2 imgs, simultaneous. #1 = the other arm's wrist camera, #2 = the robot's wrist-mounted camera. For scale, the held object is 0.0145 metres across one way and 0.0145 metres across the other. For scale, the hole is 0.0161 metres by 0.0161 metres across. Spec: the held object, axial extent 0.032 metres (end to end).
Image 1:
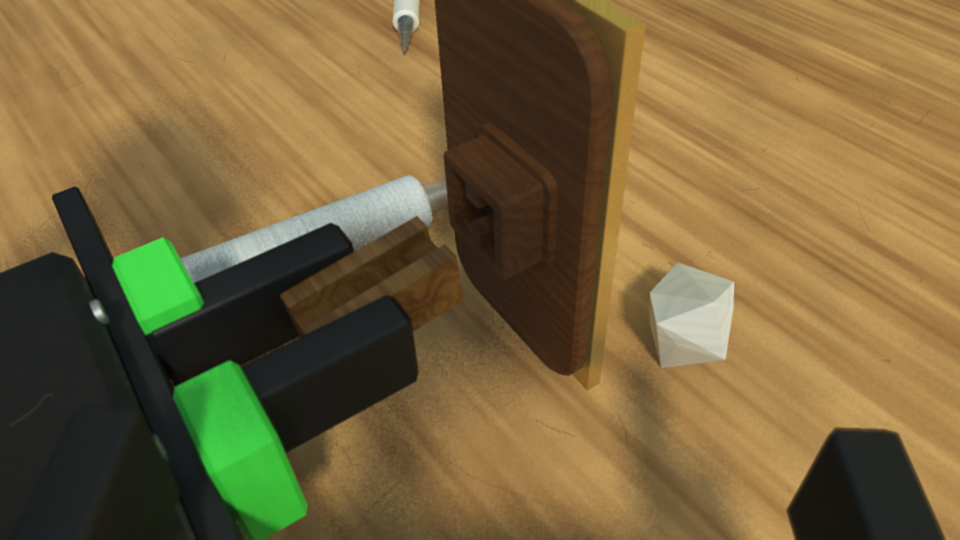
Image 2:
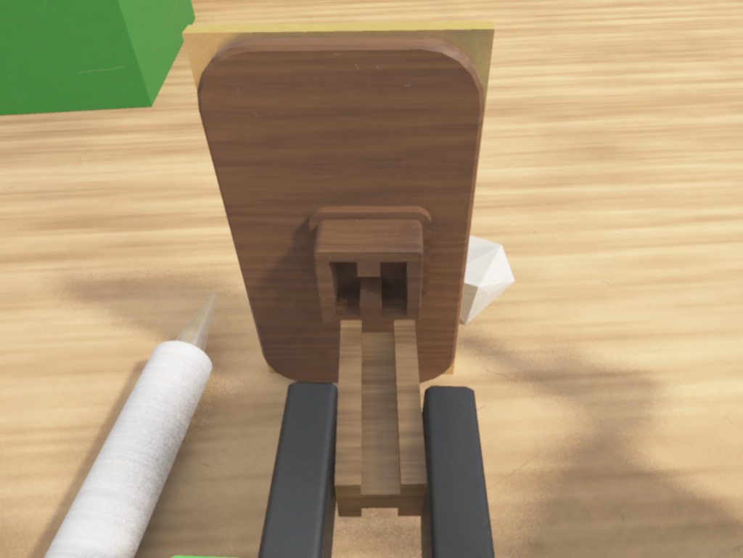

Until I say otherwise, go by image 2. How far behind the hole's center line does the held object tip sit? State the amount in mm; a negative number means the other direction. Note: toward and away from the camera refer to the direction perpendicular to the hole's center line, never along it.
+5
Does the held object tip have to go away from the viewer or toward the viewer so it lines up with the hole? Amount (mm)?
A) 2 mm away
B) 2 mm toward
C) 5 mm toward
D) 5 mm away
C
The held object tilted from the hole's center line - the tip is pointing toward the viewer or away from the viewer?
toward
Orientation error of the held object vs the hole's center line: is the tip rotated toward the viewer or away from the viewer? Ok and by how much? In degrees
toward, 5°
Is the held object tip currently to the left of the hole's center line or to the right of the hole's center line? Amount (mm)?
right, 2 mm
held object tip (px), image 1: [440, 258]
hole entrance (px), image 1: [473, 216]
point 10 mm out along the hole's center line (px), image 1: [432, 236]
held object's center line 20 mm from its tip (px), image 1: [359, 307]
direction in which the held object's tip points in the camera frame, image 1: [0.80, -0.50, 0.32]
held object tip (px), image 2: [377, 341]
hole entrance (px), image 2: [369, 290]
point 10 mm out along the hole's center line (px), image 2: [367, 325]
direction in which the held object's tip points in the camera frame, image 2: [-0.02, -0.74, 0.67]
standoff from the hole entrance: 10 mm
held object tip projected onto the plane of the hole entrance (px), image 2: [378, 307]
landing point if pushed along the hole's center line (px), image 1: [478, 239]
